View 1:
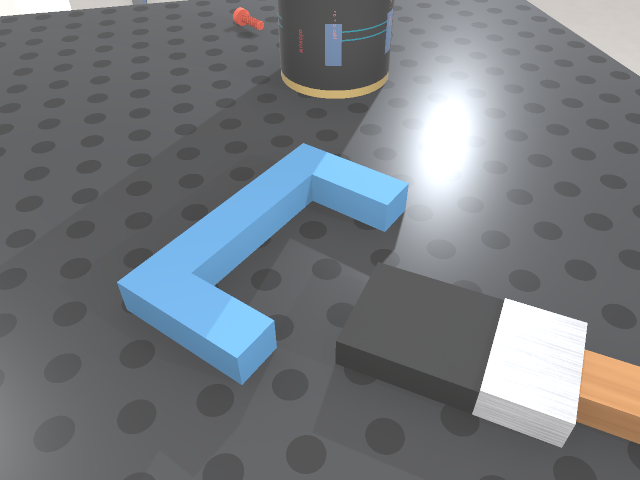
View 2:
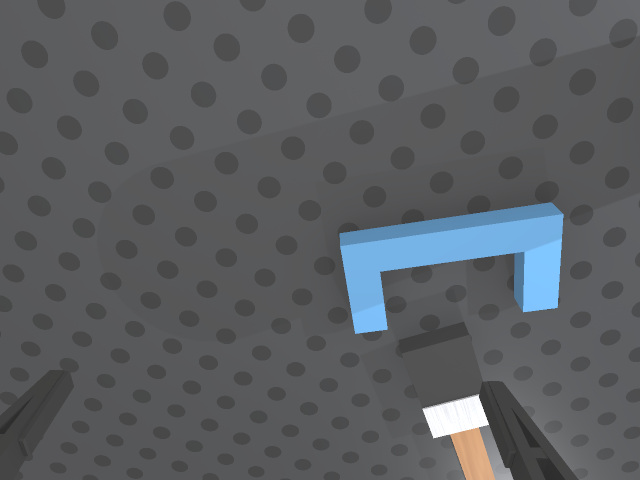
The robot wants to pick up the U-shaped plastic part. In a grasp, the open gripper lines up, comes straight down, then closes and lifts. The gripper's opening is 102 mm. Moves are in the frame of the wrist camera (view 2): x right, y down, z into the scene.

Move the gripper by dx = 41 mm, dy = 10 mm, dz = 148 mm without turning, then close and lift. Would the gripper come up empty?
No

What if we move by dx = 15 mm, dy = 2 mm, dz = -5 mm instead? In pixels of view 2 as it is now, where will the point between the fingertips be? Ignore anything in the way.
[337, 397]

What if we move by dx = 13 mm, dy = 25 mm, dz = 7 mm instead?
[329, 470]

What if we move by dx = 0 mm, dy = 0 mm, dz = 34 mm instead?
[285, 352]

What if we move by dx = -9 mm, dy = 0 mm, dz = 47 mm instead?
[263, 344]

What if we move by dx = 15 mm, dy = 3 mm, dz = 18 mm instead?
[332, 375]

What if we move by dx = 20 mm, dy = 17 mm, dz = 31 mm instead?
[350, 408]

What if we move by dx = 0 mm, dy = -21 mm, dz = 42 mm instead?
[287, 284]
